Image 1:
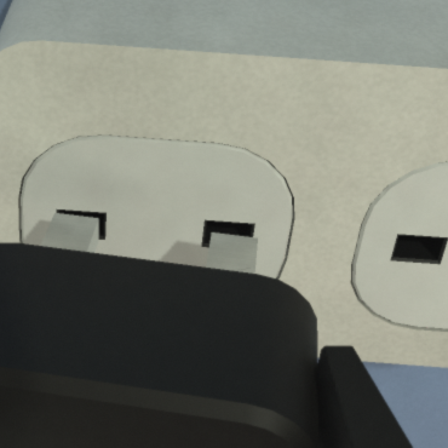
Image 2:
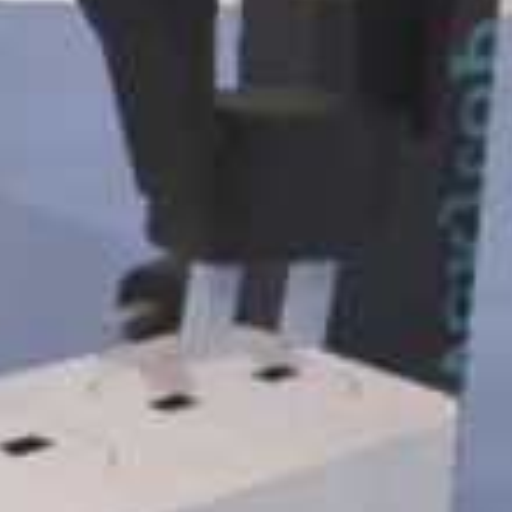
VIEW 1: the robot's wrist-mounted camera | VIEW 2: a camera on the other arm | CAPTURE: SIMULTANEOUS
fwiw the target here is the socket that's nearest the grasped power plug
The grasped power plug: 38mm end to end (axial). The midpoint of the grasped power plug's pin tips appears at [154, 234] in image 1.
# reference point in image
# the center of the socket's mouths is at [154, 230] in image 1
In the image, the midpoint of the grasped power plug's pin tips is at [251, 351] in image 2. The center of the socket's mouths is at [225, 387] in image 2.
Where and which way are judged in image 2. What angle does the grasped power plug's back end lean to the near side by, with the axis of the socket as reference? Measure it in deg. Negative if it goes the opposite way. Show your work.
If it were straight, the grasped power plug would be seen about 72° from end-on
It's seen about 75° from end-on
Its back end leans 75 - 72 = 3° to the far side, so its leading end points to the near side
Answer: -3
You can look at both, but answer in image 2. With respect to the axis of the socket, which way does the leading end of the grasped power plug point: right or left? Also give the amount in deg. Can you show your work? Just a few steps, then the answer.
Leading end at [251, 351]
30 mm back along its center line: [285, 156]
If it were straight, that would be at [261, 155]
The difference has a component of 23.9 px right
At about 6.86 px/mm, that's 23.9 / 6.86 = 3.5 mm
Its back end leans asin(3.5 / 30) = 7° that way, so its leading end points left
Answer: Left, 7 degrees
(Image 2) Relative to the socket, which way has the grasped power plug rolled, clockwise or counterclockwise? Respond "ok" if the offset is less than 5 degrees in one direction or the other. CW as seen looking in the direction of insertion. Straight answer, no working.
ok
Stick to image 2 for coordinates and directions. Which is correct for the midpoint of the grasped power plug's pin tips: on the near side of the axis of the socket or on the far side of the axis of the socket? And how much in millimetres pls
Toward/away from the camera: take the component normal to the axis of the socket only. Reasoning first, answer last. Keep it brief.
Image 2: leading end at [251, 351], socket at [225, 387]
Image 1: leading end at [154, 234], socket at [154, 230]
Let g be the gap along the axis, d the offset away from image 2's camera, and s the offset to the right in image 2
s ≈ 3.7 mm
In image 2 it looks 5.7 mm out along the axis: 0.94 g + 0.33 d = 5.7
In image 1 it looks 0.1 mm across the axis (right is positive): -0.73 d - 0.68 s = 0.1
Solving: g = 7.3 mm, d = -3.6 mm
Answer: Near side, 3.6 mm
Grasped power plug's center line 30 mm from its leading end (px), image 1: [112, 397]
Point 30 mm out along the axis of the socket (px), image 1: [145, 389]
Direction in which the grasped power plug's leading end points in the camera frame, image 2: [-0.17, 0.94, 0.30]
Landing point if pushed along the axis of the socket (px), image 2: [249, 396]
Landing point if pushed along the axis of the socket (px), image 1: [156, 202]
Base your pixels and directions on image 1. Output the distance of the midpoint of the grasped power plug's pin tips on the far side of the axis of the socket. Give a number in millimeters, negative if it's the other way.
-5.1
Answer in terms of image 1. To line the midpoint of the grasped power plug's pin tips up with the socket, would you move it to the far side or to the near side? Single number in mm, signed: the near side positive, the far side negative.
-5.1
